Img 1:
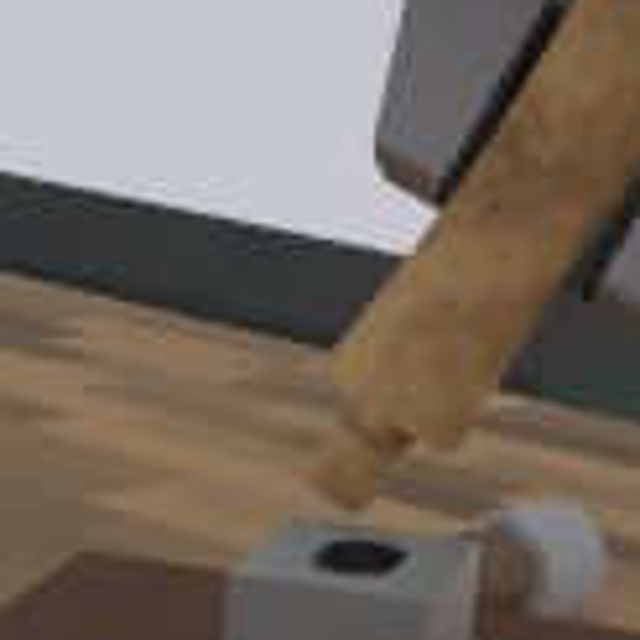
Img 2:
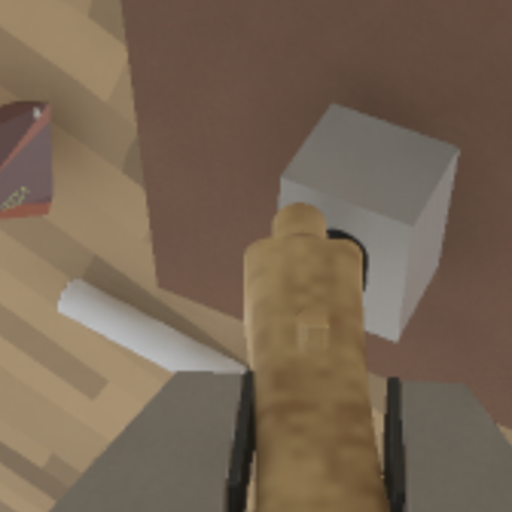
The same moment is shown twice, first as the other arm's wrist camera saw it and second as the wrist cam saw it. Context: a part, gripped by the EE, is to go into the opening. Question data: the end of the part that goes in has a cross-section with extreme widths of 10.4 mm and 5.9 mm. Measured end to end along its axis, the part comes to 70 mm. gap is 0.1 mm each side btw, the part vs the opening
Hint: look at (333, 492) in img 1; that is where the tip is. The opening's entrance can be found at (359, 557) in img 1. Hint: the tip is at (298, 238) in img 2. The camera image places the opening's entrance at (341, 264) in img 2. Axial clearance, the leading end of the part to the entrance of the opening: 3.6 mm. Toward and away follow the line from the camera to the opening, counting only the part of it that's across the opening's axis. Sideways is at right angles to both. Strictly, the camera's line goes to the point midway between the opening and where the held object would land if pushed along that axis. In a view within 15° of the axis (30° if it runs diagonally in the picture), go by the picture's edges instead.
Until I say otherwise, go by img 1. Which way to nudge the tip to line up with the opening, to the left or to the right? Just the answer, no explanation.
Right
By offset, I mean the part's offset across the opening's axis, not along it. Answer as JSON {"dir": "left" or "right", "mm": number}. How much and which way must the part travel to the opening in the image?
{"dir": "right", "mm": 3}
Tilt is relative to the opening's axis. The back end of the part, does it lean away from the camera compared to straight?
Yes
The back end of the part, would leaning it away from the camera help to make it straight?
No
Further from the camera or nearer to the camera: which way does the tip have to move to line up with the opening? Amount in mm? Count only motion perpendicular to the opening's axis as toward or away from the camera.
Nearer, 7 mm
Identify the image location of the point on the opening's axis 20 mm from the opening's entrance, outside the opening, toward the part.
(379, 312)
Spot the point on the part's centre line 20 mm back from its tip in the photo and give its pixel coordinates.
(471, 292)
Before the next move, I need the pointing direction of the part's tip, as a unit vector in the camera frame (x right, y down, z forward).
[-0.57, 0.79, 0.23]
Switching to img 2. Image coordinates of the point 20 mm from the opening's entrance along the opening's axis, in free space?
(263, 389)
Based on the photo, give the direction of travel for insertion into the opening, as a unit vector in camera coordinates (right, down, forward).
[0.42, -0.72, 0.55]
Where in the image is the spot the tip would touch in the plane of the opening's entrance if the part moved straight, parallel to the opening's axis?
(312, 217)
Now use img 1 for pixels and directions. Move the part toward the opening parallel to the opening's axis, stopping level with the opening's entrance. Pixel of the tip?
(330, 534)
